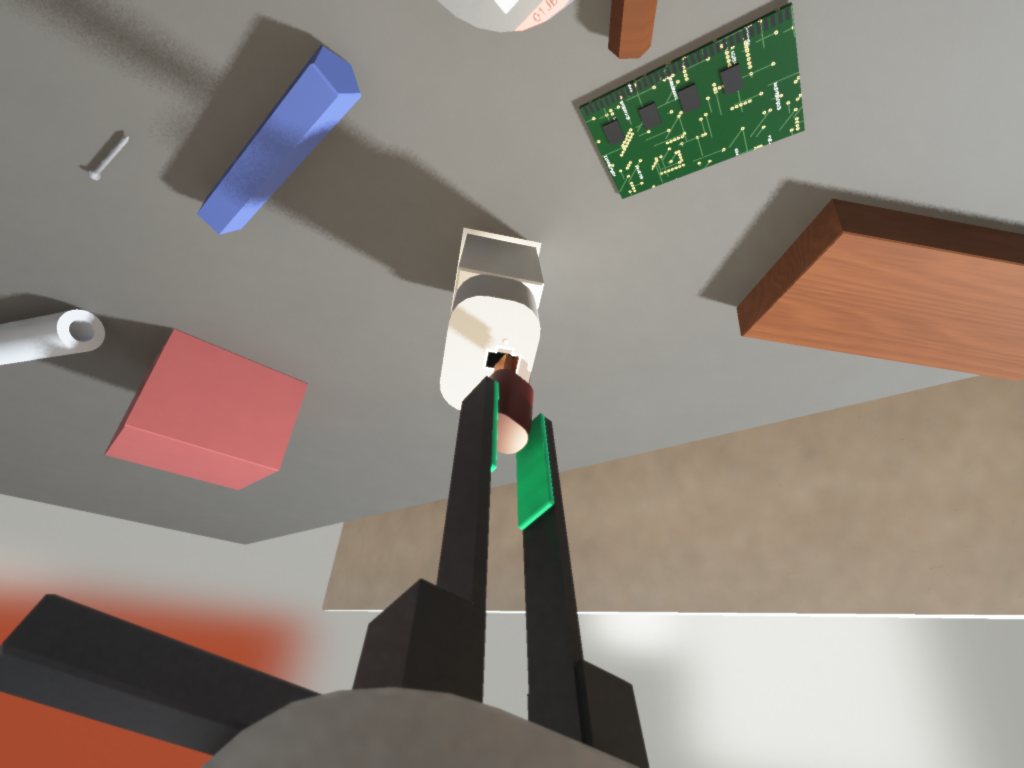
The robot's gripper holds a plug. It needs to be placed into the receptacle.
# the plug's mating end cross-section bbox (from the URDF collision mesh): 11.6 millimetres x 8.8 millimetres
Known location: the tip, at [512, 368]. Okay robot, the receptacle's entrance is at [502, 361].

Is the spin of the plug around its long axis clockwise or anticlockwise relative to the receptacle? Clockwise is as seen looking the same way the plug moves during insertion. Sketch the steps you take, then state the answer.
Across its tip, its midline runs from [500, 358] to [525, 378]
Matched to the receptacle, that would run from [497, 365] to [528, 372]
So it's rolled about 29° clockwise
Answer: clockwise
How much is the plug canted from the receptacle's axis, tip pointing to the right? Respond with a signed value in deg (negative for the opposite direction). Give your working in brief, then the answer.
Tip at [512, 368]
30 mm back along its center line: [505, 412]
If it were straight, that would be at [514, 414]
The difference has a component of 8.7 px to the left
At about 3.22 px/mm, that's 8.7 / 3.22 = 2.7 mm
Its rear end leans asin(2.7 / 30) = 5° that way, so its tip points to the right
Answer: 5
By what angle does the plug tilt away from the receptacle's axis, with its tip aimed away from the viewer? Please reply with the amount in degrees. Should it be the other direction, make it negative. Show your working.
Tip at [512, 368]
30 mm back along its center line: [505, 412]
If it were straight, that would be at [514, 414]
The difference has a component of 1.4 px toward the viewer
At about 2.69 px/mm, that's 1.4 / 2.69 = 0.5 mm
Its rear end leans asin(0.5 / 30) = 1° that way, so its tip points away from the viewer
Answer: 1
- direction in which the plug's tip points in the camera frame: [0.08, -0.49, 0.87]
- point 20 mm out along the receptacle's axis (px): [501, 388]
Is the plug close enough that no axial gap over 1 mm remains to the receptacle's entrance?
no
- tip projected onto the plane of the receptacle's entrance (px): [512, 358]
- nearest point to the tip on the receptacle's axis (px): [502, 371]
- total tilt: 5°
